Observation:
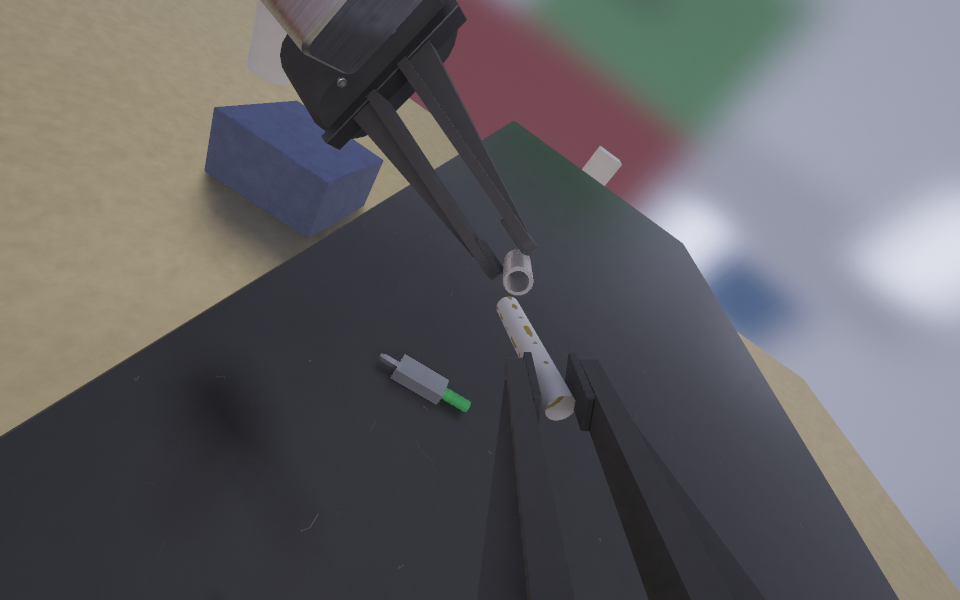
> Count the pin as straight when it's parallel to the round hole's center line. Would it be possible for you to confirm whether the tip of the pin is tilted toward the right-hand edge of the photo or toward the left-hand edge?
It is tilted toward the left-hand edge.
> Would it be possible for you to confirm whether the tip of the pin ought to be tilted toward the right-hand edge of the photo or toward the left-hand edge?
It ought to be tilted toward the right-hand edge.
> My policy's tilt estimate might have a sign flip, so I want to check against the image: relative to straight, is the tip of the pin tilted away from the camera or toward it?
The tip is tilted toward the camera.
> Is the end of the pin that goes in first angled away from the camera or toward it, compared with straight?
toward
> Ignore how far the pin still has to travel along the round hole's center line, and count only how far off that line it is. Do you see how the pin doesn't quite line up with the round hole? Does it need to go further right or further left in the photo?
It needs to go further right.
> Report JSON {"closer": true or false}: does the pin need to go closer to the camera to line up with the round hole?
{"closer": false}
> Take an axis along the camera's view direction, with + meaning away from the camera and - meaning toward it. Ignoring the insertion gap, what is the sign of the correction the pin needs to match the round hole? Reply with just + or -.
+
